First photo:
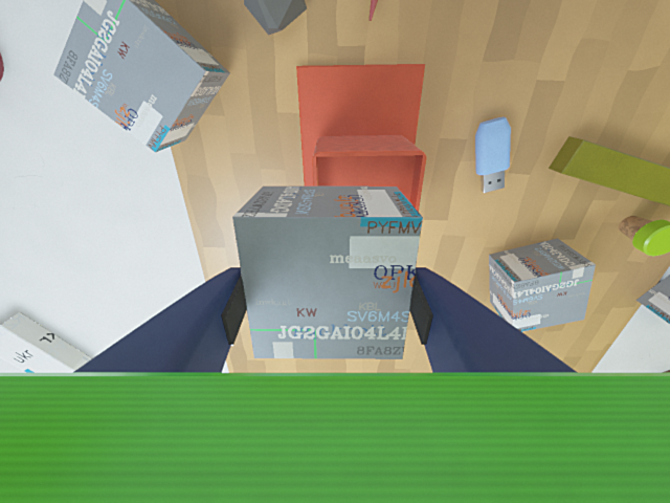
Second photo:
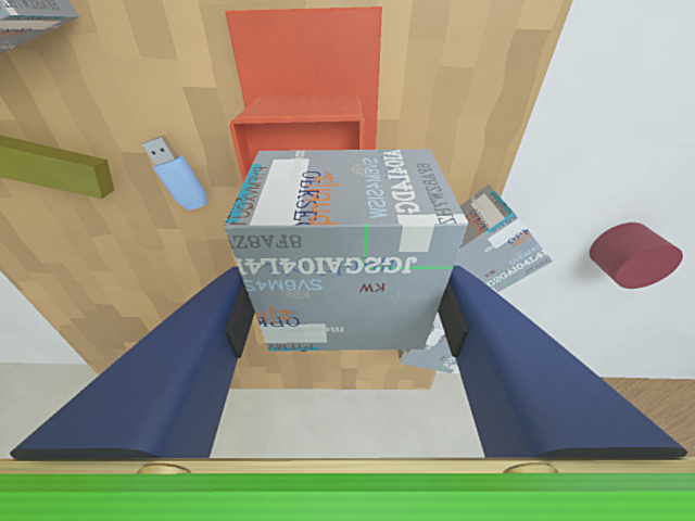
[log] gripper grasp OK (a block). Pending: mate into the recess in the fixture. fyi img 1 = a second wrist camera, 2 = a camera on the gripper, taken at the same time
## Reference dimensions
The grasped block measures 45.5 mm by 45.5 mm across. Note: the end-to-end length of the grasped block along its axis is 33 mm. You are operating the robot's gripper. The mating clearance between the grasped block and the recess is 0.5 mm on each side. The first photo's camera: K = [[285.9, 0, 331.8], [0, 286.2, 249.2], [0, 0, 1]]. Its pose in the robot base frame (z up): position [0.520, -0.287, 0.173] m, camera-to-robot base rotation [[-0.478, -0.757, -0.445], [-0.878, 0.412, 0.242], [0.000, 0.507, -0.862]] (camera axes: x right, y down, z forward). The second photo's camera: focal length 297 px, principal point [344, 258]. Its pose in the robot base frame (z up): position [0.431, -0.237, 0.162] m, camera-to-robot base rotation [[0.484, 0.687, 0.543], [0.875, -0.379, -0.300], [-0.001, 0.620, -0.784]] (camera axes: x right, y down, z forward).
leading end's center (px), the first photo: [329, 246]
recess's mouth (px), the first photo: [366, 206]
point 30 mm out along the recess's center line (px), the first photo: [375, 235]
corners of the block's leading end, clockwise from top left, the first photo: [263, 185], [396, 186], [385, 297], [274, 296]
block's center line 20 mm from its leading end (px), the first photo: [328, 272]
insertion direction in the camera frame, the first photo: [0.00, -0.51, 0.86]
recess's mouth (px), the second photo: [303, 182]
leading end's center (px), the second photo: [345, 219]
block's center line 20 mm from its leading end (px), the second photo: [345, 263]
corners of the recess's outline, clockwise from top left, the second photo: [233, 123], [359, 120], [358, 228], [258, 230]
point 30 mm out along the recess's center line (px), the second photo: [293, 219]
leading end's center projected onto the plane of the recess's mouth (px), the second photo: [344, 176]
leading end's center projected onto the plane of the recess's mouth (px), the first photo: [330, 211]
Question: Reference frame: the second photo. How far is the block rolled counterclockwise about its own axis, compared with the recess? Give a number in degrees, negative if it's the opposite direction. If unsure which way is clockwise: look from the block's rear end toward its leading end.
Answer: -1
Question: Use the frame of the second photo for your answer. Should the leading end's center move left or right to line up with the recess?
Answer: left
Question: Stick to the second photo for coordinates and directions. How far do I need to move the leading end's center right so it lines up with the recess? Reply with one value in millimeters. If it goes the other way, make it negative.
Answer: -17
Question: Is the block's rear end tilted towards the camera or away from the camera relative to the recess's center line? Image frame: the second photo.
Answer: away
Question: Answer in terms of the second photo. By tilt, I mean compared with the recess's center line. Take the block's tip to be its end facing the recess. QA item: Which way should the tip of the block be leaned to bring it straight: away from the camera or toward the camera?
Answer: The tip should be leaned 5° away from the camera.
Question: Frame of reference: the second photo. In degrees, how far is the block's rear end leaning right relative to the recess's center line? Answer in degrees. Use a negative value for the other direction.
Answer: 1
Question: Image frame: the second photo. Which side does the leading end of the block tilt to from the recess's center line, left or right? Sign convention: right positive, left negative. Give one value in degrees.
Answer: -1
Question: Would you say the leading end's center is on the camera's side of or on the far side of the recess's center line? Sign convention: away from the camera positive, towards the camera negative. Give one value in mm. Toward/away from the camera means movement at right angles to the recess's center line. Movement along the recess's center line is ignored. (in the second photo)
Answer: -5
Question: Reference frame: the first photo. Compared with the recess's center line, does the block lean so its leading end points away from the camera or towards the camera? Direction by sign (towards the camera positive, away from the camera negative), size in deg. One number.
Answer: -5
